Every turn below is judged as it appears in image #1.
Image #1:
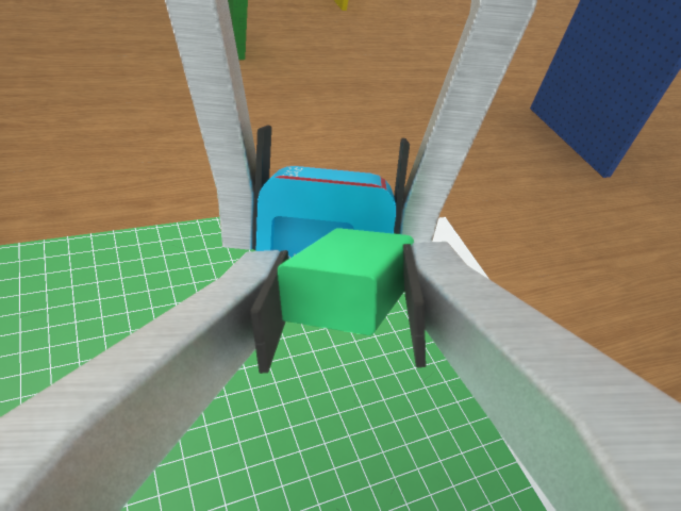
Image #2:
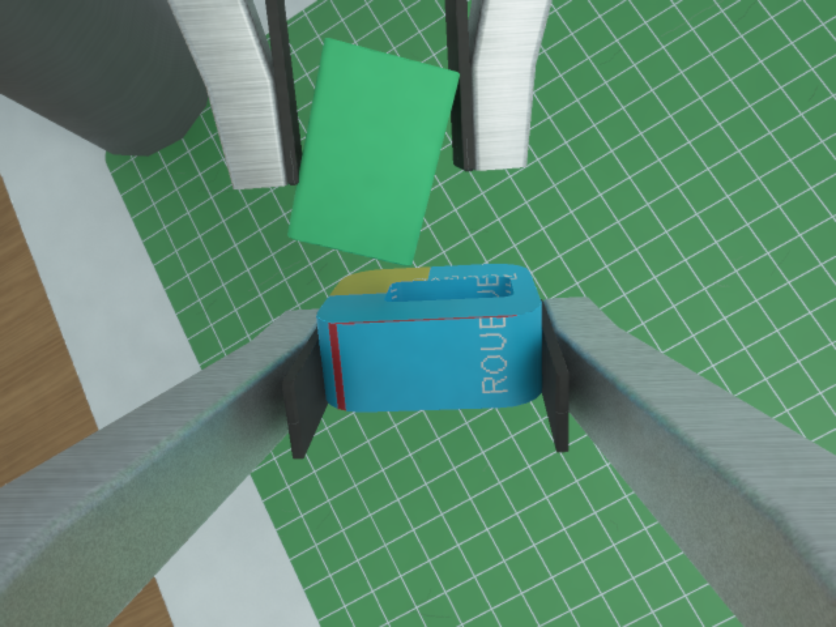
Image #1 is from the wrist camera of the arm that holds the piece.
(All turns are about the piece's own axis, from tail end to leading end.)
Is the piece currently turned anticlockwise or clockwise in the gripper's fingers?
Clockwise
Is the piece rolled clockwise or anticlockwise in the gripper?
Clockwise
